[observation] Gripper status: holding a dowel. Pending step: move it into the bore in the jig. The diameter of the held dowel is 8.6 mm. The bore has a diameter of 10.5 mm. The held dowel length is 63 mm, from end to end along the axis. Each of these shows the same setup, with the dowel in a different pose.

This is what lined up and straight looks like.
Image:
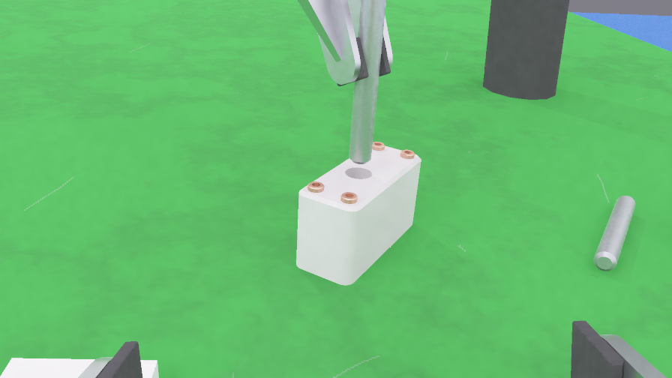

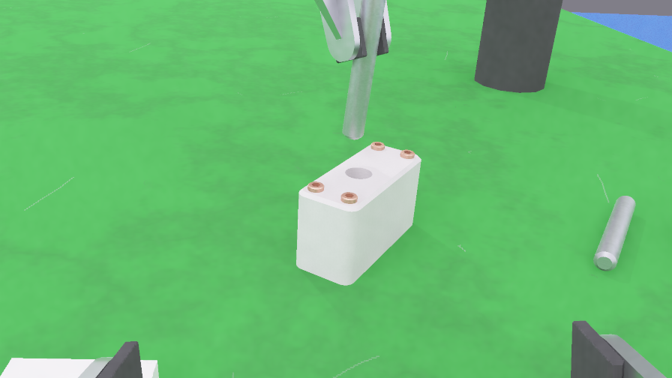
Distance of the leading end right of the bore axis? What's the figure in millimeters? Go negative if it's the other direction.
-3.6
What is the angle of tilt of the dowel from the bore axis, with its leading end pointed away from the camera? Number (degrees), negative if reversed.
1
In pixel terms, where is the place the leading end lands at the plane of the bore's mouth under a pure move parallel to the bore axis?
(350, 159)

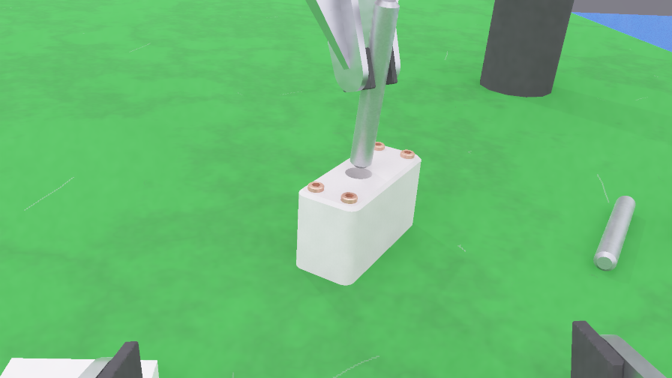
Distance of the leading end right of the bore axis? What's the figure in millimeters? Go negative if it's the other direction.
0.3
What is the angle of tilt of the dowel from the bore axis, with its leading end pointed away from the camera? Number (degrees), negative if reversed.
5
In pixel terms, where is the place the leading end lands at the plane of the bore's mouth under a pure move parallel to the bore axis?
(359, 170)

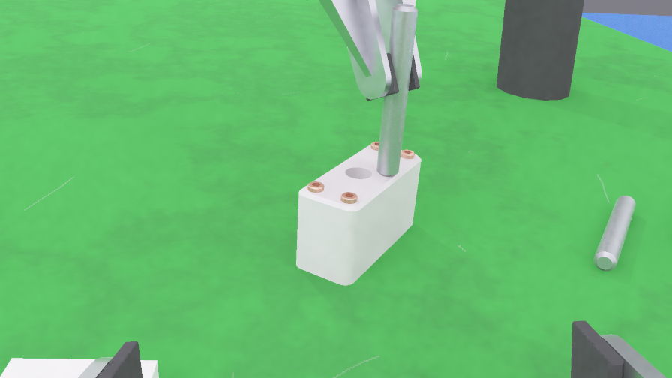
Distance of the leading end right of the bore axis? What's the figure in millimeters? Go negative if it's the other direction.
11.0
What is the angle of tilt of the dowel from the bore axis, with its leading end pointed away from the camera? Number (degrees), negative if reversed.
0
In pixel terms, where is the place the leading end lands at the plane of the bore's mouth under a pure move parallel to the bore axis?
(387, 174)

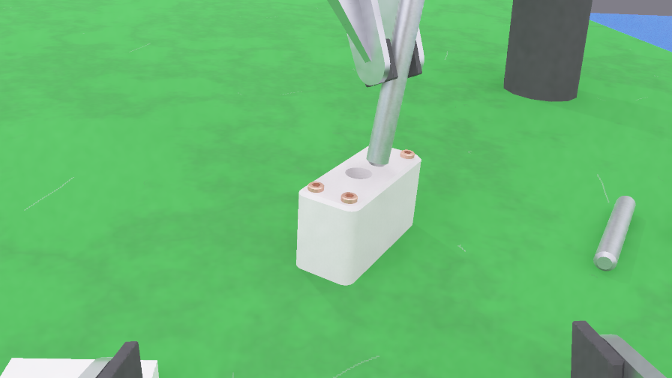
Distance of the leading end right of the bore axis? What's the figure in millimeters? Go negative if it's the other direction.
6.5
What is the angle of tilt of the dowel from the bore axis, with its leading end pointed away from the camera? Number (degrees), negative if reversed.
-7
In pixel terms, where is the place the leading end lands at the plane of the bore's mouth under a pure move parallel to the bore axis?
(375, 177)

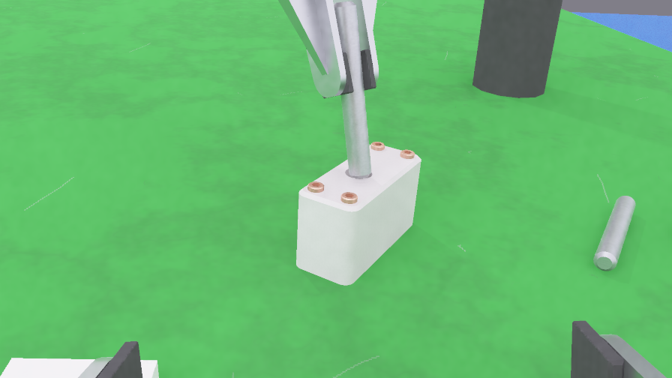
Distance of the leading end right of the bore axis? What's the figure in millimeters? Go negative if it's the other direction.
0.9
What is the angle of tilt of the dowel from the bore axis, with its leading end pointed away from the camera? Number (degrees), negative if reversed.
-8
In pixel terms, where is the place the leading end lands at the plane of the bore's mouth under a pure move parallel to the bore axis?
(360, 178)

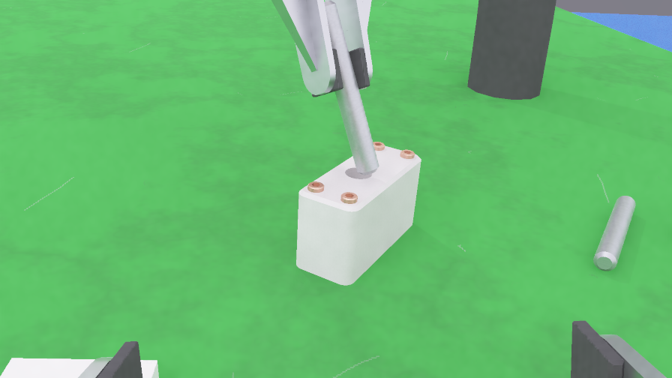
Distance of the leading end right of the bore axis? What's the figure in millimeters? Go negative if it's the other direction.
3.9
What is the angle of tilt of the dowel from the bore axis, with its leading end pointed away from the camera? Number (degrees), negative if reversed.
-8
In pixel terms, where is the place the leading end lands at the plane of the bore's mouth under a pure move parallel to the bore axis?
(368, 178)

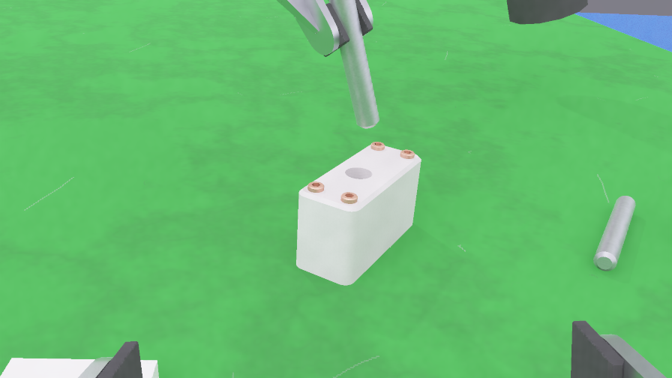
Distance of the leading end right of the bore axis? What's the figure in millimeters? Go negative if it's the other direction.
2.2
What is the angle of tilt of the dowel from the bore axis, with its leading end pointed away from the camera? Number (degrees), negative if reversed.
7
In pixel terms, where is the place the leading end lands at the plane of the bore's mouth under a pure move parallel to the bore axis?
(364, 173)
